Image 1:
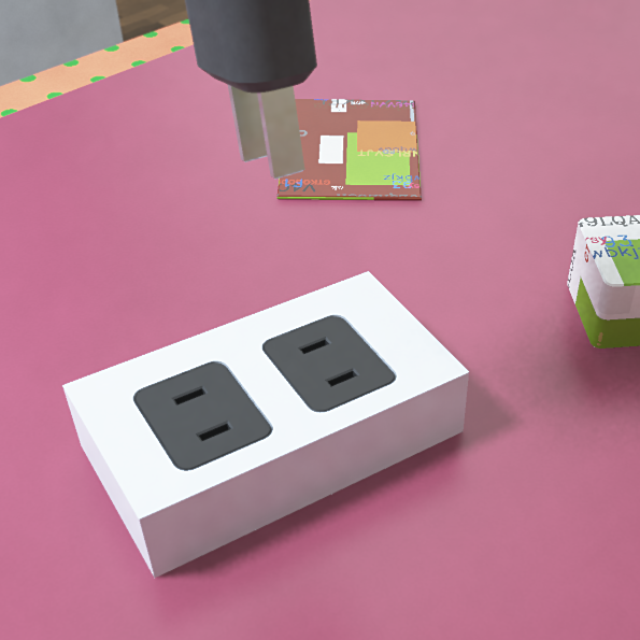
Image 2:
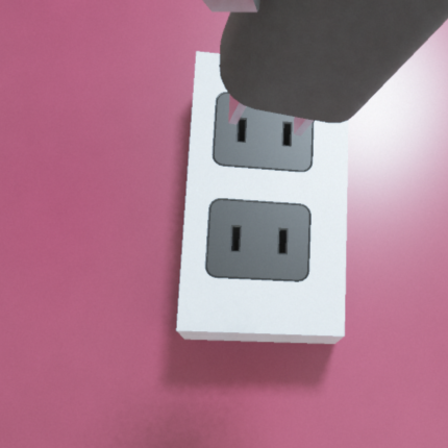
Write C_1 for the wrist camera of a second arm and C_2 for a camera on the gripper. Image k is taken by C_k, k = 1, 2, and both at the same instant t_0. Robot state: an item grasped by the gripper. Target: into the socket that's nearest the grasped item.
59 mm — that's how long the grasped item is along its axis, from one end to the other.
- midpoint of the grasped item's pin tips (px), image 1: (272,166)
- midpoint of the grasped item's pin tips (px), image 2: (265,115)
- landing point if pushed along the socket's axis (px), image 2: (261,204)
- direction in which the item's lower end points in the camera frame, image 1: [0.08, 0.84, 0.53]
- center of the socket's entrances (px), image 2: (259,239)
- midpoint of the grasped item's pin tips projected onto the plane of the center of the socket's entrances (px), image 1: (289,376)
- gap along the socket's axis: 54.5 mm
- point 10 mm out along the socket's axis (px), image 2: (259,229)

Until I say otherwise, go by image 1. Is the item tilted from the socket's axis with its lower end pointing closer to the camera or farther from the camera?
closer

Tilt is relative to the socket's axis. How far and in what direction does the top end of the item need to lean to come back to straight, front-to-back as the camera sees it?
13° toward the camera

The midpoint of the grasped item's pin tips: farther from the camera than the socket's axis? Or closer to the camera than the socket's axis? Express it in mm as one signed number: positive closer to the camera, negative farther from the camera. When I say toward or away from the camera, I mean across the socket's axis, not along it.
4.4

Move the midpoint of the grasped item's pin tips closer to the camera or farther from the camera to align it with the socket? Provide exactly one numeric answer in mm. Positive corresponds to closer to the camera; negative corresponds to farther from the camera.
-4.4
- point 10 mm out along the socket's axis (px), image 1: (327,328)
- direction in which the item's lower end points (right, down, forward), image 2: [-0.40, 0.15, 0.90]

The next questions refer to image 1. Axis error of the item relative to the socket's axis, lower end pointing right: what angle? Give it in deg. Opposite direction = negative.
5

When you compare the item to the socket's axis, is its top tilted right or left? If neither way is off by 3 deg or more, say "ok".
left
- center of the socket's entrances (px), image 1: (328,361)
